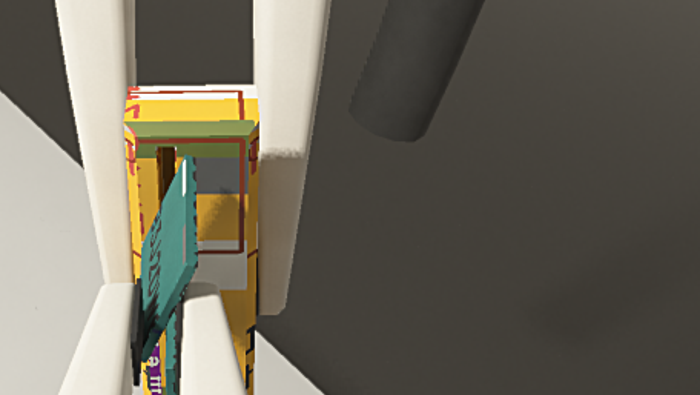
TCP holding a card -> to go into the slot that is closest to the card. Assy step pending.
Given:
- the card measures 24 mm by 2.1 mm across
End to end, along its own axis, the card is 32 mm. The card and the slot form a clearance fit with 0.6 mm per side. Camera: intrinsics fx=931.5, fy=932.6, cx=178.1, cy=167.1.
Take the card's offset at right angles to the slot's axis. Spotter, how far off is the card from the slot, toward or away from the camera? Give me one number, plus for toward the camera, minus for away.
+2 mm
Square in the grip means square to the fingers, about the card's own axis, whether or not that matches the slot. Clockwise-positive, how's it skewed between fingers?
+23°
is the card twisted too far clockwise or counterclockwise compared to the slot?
clockwise
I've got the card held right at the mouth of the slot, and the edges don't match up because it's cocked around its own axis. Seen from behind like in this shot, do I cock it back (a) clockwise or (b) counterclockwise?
b
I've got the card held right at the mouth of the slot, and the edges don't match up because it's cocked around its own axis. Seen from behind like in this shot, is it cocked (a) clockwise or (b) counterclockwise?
a
